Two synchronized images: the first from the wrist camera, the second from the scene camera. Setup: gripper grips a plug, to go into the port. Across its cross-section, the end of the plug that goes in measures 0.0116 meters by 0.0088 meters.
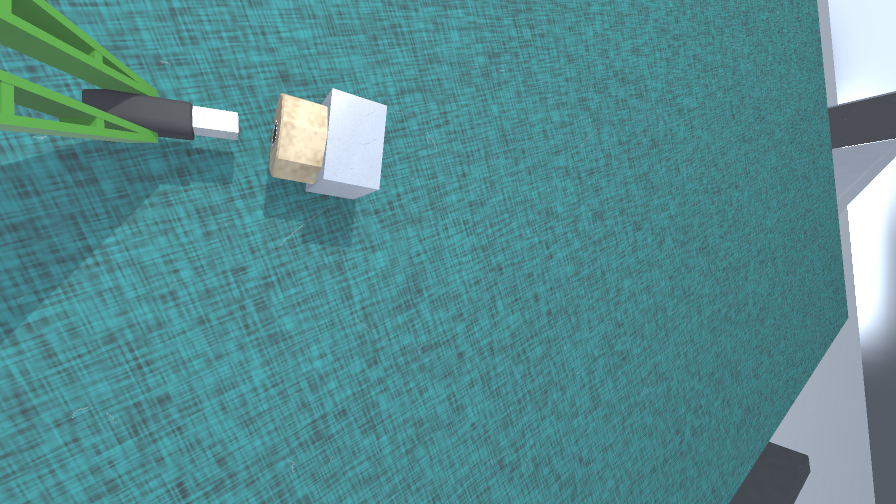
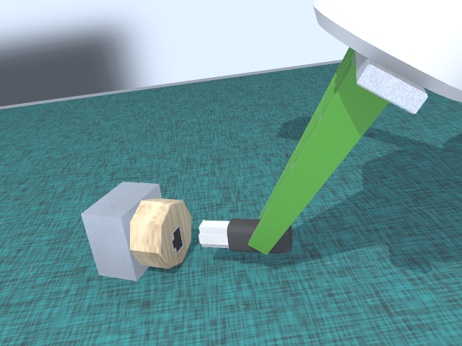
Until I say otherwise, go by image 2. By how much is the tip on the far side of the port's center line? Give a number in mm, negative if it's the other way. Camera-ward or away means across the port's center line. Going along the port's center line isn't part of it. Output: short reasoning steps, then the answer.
Image 2: tip at [202, 233], port at [178, 239]
Image 1: tip at [238, 128], port at [274, 135]
Let g be the gap along the axis, d the offset away from image 2's camera, and s the offset downward in image 2
s ≈ -4.3 mm
In image 2 it looks 11.7 mm out along the axis: 0.89 g + 0.46 d = 11.7
In image 1 it looks 0.6 mm across the axis (down is positive): 0.95 d - 0.32 s = 0.6
Solving: g = 13.6 mm, d = -0.8 mm
So: -0.8

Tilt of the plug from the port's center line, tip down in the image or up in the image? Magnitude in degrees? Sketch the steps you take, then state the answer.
Tip at [202, 233]
30 mm back along its center line: [260, 235]
If it were straight, that would be at [258, 239]
The difference has a component of 3.7 px up in the image
At about 2.08 px/mm, that's 3.7 / 2.08 = 1.8 mm
Its tail end leans asin(1.8 / 30) = 3° that way, so its tip points down in the image
So: 3° down

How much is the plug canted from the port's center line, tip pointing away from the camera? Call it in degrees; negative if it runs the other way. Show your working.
Tip at [202, 233]
30 mm back along its center line: [260, 235]
If it were straight, that would be at [258, 239]
The difference has a component of 1.7 px farther from the camera
At about 0.61 px/mm, that's 1.7 / 0.61 = 2.8 mm
Its tail end leans asin(2.8 / 30) = 5° that way, so its tip points closer to the camera
So: -5

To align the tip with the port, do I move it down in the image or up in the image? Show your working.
Tip at [202, 233], port at [178, 239]
Gap along the axis ≈ 13.7 mm
Pushed straight in, it lands at [178, 231]
Its miss has a component of 8.5 px up in the image
Scale that way ≈ 1.95 px/mm
Offset = 8.5 / 1.95 = 4.4 mm
So: down

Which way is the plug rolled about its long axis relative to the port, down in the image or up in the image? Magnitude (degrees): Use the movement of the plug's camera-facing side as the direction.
0°

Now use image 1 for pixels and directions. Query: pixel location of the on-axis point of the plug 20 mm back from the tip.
[176, 120]

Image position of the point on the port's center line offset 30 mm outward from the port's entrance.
[190, 115]

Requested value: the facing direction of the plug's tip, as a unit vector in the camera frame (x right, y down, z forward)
[0.86, -0.02, 0.52]

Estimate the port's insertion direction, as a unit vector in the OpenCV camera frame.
[0.85, 0.10, 0.52]

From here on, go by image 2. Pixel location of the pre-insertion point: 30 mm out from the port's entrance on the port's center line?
[232, 245]

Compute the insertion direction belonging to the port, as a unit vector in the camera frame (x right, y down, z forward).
[-0.93, -0.05, 0.37]

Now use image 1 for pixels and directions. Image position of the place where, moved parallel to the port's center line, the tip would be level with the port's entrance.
[275, 137]

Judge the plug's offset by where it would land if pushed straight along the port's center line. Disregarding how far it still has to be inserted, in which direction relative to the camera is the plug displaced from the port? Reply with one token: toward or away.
toward

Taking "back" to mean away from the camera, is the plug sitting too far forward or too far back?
too far forward

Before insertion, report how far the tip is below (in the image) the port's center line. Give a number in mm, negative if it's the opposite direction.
0.6
